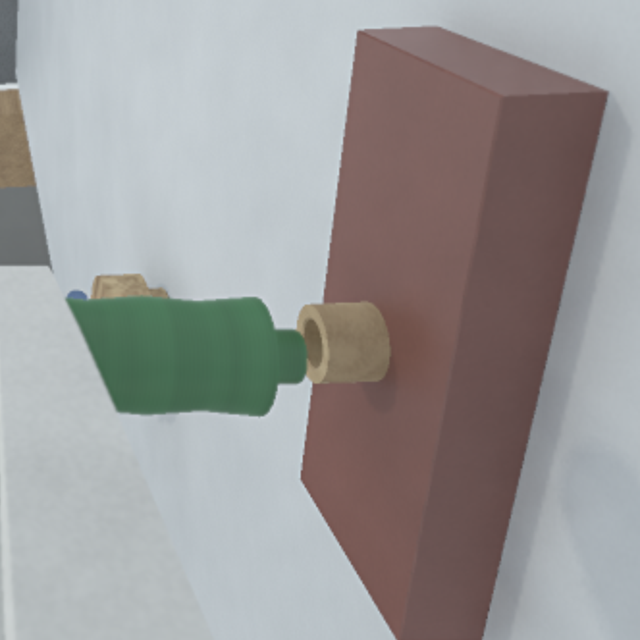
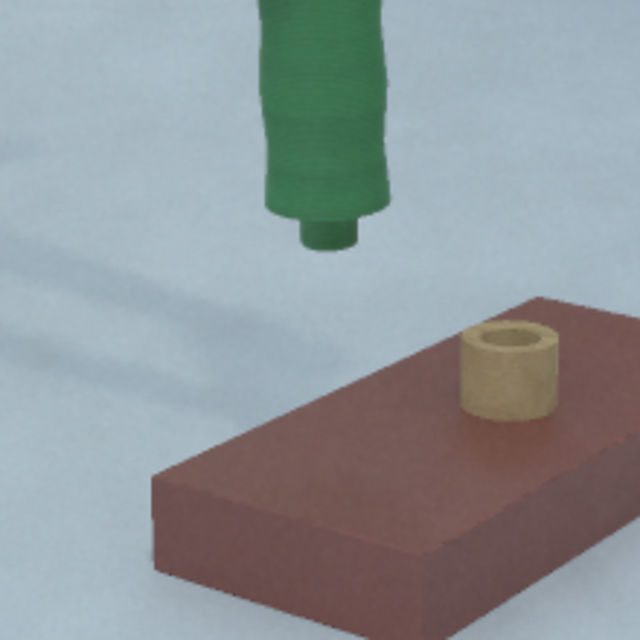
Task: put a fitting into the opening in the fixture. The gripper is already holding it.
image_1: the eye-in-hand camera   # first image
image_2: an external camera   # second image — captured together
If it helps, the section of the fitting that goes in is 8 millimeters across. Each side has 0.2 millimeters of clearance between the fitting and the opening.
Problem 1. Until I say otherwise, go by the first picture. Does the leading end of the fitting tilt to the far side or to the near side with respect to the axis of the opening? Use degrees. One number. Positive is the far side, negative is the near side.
1.8
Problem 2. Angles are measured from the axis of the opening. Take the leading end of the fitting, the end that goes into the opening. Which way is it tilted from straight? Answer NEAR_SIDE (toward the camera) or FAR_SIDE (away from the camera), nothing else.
FAR_SIDE
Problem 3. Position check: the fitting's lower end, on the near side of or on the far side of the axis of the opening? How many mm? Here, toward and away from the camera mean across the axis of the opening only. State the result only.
near side, 25 mm
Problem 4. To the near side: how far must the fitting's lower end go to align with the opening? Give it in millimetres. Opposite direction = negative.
-25
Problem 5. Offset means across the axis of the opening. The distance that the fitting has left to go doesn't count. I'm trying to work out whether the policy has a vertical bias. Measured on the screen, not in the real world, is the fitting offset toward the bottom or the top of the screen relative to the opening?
Bottom
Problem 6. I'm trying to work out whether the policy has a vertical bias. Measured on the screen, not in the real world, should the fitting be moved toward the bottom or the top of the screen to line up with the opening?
Top
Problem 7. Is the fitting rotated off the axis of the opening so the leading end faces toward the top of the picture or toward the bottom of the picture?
down
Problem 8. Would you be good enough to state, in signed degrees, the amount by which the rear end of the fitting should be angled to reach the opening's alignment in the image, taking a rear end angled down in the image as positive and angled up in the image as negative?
+2.7°
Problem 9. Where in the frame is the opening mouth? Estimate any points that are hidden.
(311, 343)
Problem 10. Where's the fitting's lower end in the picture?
(296, 356)
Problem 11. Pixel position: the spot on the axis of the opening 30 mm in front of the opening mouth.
(135, 350)
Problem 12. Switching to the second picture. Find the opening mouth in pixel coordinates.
(510, 336)
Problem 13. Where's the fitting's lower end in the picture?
(329, 242)
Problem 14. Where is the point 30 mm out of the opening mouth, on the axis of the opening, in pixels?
(516, 122)
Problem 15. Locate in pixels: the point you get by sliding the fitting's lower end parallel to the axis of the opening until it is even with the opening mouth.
(329, 326)
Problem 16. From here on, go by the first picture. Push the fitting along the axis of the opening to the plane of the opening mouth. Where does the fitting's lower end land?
(381, 353)
